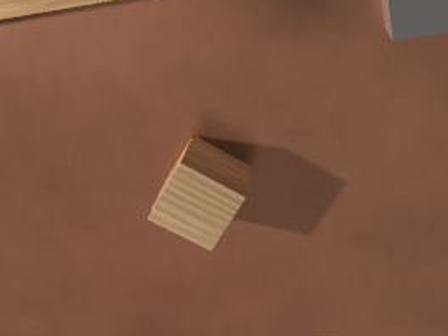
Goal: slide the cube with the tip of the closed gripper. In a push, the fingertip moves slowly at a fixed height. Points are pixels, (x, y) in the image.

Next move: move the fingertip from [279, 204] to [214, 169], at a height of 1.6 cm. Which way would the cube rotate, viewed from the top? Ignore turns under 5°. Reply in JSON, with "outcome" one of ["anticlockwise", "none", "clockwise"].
{"outcome": "anticlockwise"}
